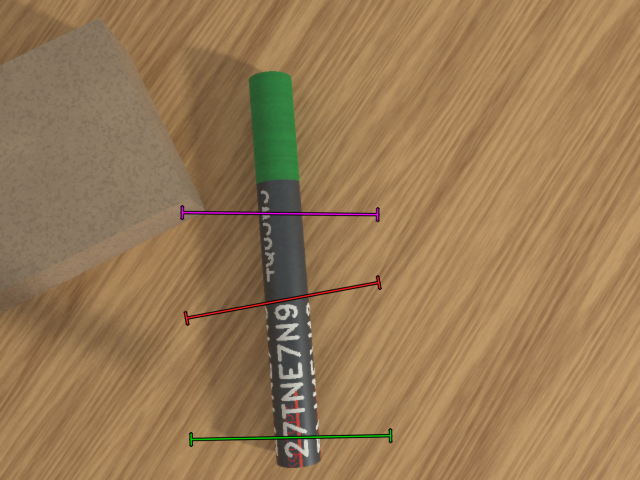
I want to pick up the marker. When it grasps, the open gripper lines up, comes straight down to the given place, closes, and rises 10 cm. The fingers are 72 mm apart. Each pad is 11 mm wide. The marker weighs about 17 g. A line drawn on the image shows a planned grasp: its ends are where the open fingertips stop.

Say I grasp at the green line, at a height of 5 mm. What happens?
It's held firmly, and lifts cleanly.
